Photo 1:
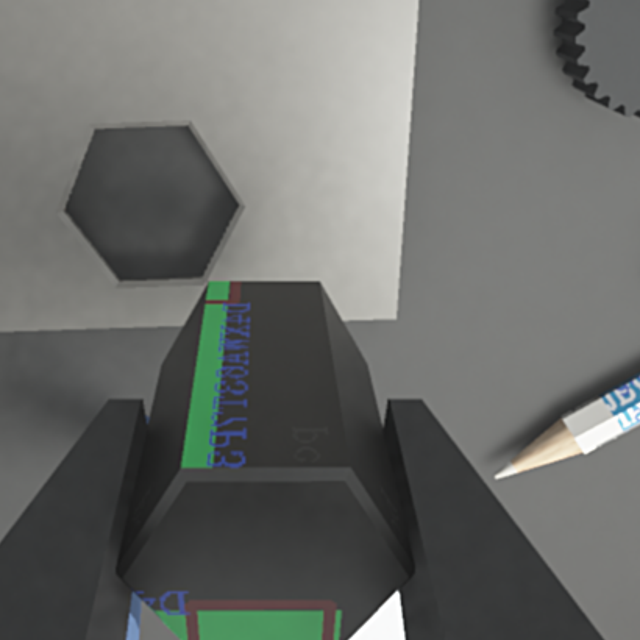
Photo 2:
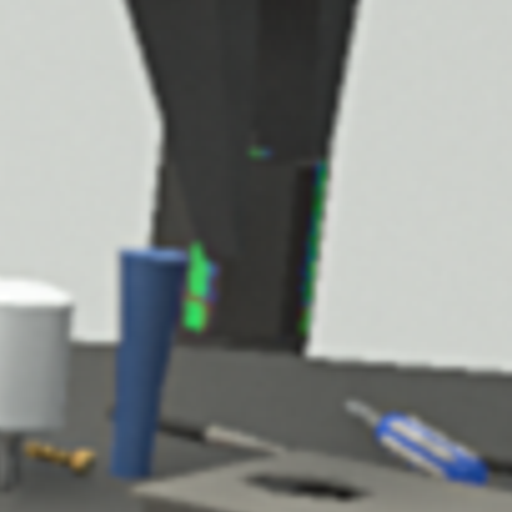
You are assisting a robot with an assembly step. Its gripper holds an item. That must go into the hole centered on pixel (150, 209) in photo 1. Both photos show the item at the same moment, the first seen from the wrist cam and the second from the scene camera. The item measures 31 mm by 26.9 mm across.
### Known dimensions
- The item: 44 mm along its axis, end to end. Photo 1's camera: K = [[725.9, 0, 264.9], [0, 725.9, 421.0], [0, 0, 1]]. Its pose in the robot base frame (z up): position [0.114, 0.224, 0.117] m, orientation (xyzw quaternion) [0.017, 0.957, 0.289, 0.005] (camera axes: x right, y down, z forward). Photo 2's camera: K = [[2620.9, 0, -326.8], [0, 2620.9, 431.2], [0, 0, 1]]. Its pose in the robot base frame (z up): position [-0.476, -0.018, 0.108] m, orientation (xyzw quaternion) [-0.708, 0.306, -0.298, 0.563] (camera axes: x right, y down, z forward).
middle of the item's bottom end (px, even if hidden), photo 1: (264, 361)
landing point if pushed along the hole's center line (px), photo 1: (264, 264)
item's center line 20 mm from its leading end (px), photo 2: (253, 252)
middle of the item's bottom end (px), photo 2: (244, 332)
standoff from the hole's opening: 39.4 mm
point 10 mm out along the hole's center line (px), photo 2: (310, 447)
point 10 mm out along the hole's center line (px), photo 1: (143, 227)
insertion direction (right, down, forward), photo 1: [0.00, -0.55, 0.83]

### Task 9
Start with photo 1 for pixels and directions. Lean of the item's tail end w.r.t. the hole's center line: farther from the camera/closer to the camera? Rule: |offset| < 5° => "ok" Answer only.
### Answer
ok

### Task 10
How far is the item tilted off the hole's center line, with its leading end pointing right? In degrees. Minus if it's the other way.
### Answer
0
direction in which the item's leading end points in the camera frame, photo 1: [0.00, -0.56, 0.83]
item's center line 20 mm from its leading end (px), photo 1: (265, 438)

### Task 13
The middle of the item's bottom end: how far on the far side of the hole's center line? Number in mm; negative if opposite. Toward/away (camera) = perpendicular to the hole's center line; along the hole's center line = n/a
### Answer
+5.8

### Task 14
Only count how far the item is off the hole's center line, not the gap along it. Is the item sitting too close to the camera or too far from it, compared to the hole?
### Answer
Too far
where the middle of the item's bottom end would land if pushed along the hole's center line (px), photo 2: (226, 486)

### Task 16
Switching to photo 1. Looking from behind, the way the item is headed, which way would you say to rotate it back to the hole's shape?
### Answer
Counterclockwise.

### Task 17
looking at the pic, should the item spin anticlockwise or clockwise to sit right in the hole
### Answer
anticlockwise
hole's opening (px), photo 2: (306, 485)

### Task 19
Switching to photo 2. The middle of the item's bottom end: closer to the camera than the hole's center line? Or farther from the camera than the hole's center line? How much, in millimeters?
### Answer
14.0 mm closer

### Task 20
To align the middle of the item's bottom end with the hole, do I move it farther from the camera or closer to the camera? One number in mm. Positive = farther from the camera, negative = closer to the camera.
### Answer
+14.0
